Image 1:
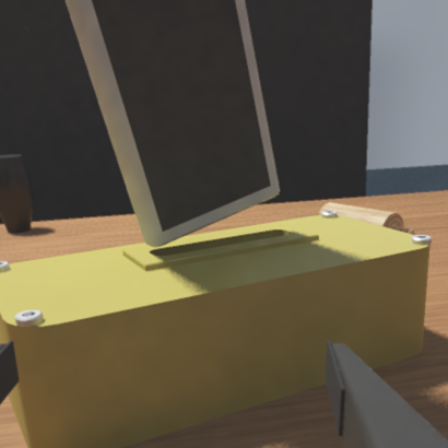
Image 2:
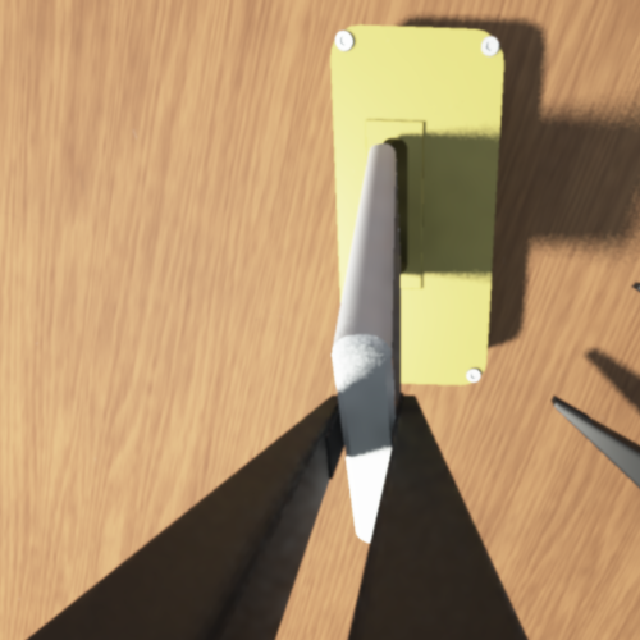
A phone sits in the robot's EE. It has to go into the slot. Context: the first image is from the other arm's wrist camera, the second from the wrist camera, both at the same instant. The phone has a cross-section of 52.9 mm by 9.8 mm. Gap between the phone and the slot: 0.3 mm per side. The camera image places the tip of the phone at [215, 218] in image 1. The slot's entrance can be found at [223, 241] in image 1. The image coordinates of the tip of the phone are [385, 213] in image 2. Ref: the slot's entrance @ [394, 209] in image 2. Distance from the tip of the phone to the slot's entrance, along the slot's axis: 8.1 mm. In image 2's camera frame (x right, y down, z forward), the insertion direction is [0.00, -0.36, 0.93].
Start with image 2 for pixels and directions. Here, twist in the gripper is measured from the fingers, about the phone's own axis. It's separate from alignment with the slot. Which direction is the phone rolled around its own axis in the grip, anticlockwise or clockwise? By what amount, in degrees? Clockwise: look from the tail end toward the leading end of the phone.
1 deg clockwise
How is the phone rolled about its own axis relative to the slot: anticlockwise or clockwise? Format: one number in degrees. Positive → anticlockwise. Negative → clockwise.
+2
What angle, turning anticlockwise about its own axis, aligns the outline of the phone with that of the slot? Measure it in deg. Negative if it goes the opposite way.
-2
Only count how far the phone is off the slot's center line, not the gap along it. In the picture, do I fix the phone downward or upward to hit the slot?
Fix it upward in the picture.
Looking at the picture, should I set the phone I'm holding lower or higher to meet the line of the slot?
higher
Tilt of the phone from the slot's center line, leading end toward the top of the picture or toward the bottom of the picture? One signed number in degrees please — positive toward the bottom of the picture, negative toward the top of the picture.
-14
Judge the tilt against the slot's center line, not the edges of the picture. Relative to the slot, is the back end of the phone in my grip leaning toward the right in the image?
Yes
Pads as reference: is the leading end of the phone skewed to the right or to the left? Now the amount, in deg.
4 deg left
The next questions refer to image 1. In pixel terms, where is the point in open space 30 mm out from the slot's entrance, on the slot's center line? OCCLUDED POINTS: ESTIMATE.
[218, 153]
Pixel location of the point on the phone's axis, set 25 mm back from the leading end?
[197, 148]
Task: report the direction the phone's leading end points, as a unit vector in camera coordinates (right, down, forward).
[0.20, 0.83, 0.52]
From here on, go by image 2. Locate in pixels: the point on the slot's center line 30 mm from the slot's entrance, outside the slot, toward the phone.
[386, 216]
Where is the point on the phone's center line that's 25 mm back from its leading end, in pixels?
[384, 237]
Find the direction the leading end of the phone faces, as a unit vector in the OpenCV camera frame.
[-0.08, -0.57, 0.82]
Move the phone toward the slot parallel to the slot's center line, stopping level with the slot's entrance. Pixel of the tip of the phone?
[388, 212]
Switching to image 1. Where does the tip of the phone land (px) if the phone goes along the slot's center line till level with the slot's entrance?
[216, 240]
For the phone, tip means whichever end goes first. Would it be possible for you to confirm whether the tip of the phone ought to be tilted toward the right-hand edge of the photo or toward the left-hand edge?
It ought to be tilted toward the left-hand edge.
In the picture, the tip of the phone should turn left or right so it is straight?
left
